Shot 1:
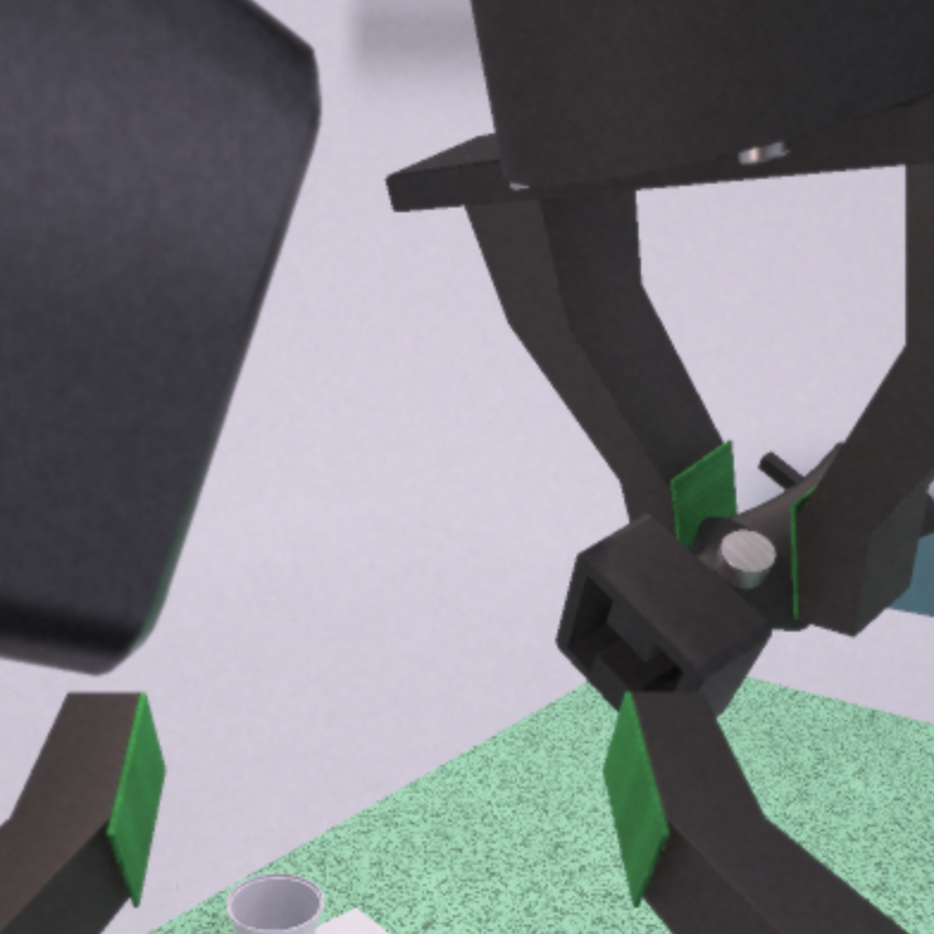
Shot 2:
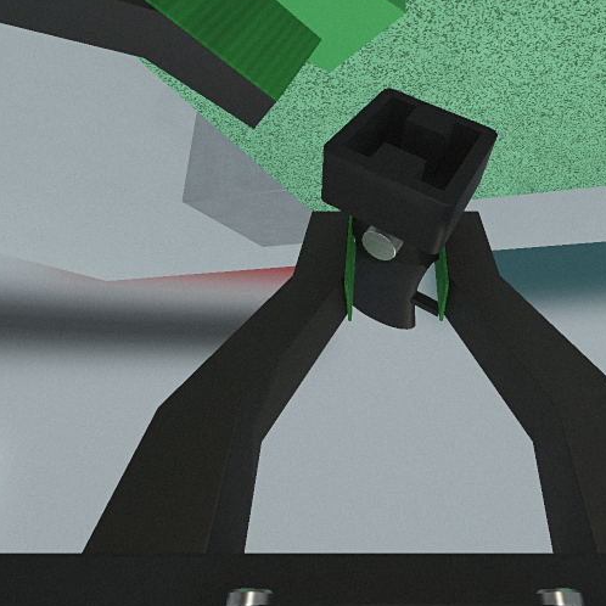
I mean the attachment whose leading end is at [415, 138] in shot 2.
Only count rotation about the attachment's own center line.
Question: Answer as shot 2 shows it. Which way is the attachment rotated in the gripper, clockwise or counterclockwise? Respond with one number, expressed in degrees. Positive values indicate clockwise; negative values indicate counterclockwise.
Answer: 28

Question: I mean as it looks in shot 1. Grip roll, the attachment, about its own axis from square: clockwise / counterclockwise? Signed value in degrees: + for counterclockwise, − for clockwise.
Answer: -28

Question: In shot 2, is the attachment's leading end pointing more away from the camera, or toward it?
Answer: Toward

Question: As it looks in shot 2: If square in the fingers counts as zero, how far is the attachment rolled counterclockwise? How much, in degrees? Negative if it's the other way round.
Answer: -28

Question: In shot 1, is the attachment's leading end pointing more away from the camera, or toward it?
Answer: Toward

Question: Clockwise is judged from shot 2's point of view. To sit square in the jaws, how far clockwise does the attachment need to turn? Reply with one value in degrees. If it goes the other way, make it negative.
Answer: -28
